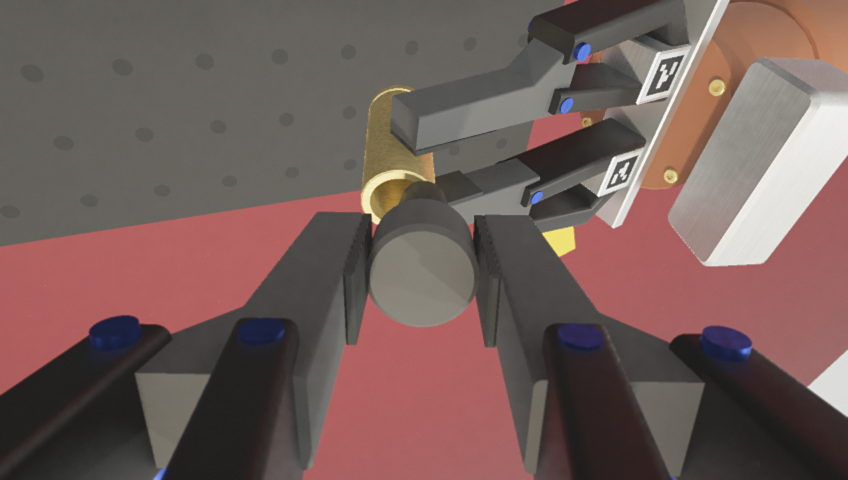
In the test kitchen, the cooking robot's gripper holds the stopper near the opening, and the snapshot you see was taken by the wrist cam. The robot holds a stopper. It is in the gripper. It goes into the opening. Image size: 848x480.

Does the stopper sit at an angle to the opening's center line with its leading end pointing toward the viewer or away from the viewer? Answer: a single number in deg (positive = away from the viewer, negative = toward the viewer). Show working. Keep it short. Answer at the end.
If it were straight, the stopper would be seen about 38° from end-on
It's seen about 18° from end-on
Its back end leans 38 - 18 = 20° toward the viewer, so its leading end points away from the viewer
So: 20

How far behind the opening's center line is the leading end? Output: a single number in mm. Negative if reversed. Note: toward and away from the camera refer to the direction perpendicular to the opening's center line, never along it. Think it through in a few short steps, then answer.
Leading end at (423, 202), opening at (398, 202)
Gap along the axis ≈ 2.0 mm
Pushed straight in, it lands at (423, 197)
Its miss has a component of 4.3 px toward the viewer
Scale that way ≈ 3.21 px/mm
Offset = 4.3 / 3.21 = 1.3 mm
So: -1.3

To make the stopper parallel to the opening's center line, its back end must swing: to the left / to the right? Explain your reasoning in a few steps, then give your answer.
Leading end at (423, 202)
30 mm back along its center line: (422, 250)
If it were straight, that would be at (428, 294)
The difference has a component of 5.6 px to the left
At about 5.12 px/mm, that's 5.6 / 5.12 = 1.1 mm
Its back end leans asin(1.1 / 30) = 2° that way, so its leading end points to the right
So: Right
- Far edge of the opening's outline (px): (399, 224)
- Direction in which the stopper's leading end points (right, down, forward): [0.00, -0.37, 0.93]
